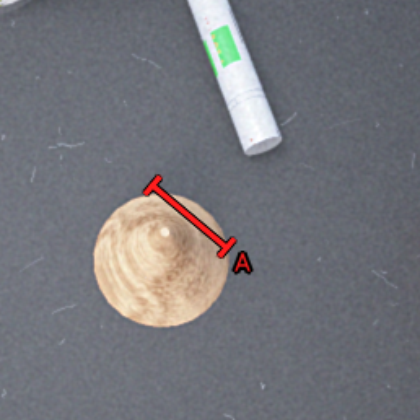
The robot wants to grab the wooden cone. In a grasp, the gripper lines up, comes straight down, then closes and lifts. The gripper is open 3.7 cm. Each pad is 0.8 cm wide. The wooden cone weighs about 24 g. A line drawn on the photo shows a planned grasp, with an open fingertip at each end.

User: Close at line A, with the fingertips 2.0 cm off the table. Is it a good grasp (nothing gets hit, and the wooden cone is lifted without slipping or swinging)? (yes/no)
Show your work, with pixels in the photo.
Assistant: Open fingertips: (152, 185) and (226, 247)
Way in: clear.
The fingers overlap it by 0.7 cm from their tips.
They meet a corner or a slope.
That's too steep for friction to hold.
Answer: no
